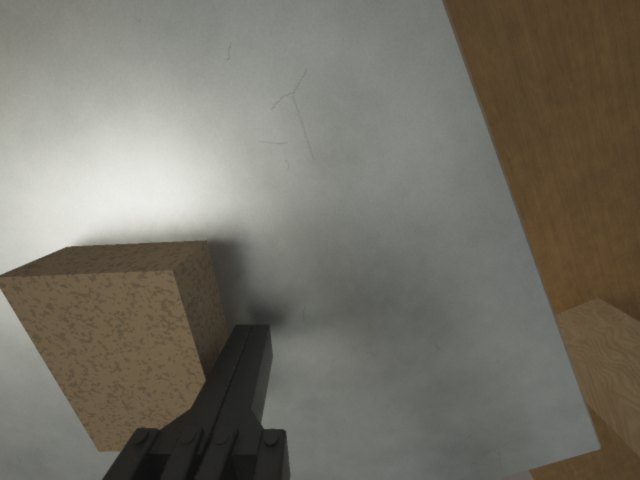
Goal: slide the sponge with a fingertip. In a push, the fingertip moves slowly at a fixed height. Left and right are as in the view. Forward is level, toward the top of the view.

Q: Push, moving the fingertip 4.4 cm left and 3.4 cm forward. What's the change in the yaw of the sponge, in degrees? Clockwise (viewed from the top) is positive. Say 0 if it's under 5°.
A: -28

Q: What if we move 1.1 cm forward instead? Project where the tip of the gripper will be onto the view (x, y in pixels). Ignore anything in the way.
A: (252, 323)
